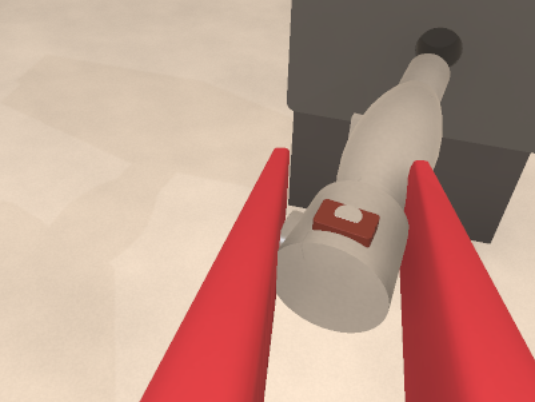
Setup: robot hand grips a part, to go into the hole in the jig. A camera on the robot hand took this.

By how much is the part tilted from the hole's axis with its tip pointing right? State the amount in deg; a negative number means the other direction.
+9
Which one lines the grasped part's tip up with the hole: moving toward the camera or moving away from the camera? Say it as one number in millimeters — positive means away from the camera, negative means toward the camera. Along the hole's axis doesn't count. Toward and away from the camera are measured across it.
-3
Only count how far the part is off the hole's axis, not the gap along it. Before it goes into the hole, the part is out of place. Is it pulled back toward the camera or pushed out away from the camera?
Pushed out
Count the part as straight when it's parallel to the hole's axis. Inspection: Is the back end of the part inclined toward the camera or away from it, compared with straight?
The back end is inclined 2° toward the camera.
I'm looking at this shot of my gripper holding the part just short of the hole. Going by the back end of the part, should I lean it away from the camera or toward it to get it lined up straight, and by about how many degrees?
Away from the camera, 2°
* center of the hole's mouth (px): (438, 49)
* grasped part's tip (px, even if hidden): (428, 72)
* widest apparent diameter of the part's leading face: 41 px
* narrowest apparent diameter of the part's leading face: 37 px
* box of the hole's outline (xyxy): [416, 28, 461, 69]
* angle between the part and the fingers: 18°
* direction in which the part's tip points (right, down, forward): [0.36, -0.63, 0.69]
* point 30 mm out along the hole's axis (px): (434, 115)
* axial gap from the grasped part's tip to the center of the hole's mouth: 5 mm
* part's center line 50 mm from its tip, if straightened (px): (416, 205)
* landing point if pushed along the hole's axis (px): (429, 62)
